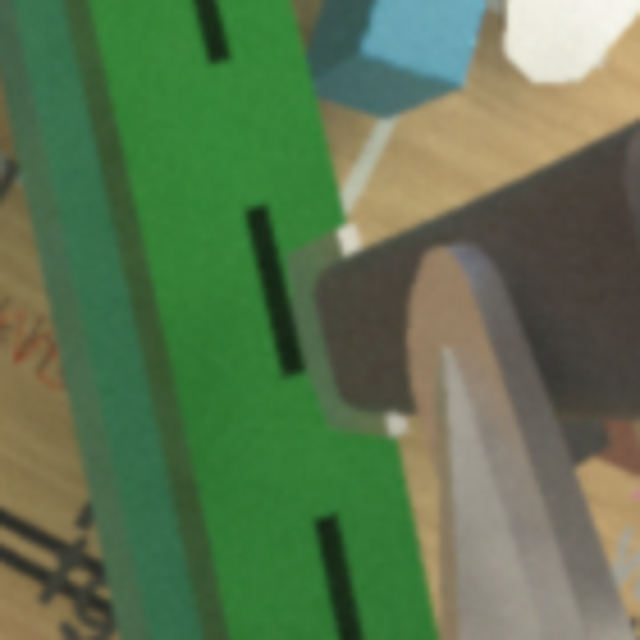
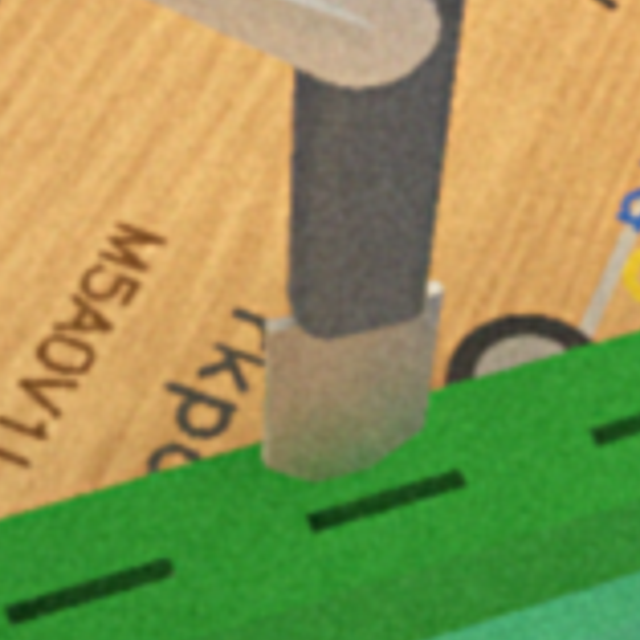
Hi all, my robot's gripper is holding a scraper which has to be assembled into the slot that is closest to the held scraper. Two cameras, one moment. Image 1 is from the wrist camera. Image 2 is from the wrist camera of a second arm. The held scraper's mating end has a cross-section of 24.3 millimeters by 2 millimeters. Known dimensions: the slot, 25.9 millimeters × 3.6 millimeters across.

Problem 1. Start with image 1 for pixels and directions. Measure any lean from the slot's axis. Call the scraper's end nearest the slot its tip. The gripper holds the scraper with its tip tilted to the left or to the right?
The tip is tilted to the right.
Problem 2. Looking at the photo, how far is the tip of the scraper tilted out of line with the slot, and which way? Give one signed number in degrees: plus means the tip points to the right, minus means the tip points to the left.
4°
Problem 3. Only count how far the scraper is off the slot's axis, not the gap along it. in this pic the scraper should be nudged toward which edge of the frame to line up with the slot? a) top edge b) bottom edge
a
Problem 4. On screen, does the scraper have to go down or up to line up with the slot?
Up
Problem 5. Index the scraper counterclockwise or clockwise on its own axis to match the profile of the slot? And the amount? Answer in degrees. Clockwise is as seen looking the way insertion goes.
0 degrees
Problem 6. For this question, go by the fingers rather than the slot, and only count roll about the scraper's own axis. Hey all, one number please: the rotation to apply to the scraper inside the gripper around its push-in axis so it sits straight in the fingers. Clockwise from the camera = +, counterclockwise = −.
11°
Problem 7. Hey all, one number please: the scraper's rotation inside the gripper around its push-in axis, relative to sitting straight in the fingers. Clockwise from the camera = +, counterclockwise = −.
-11°
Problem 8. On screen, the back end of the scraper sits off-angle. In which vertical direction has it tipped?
Up
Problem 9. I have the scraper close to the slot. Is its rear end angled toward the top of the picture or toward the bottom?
Top
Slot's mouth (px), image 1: (275, 291)
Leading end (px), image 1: (304, 342)
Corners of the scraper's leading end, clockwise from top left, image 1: (292, 312), (300, 310), (315, 371), (308, 373)
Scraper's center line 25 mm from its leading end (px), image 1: (344, 335)
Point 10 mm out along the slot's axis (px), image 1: (292, 291)
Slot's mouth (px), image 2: (387, 500)
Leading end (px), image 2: (341, 472)
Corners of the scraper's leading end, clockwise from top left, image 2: (312, 477), (368, 463), (370, 468), (314, 482)
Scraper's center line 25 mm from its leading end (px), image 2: (350, 372)
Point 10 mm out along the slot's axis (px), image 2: (387, 468)
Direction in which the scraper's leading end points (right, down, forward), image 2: [-0.08, 0.54, 0.84]
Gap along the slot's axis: 1.20 cm
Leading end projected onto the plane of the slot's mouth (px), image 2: (342, 511)
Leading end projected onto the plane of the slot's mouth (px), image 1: (282, 339)
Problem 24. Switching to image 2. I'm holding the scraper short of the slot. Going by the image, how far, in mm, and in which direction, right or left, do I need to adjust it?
7.0 mm, right
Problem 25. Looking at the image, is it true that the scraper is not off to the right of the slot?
Yes
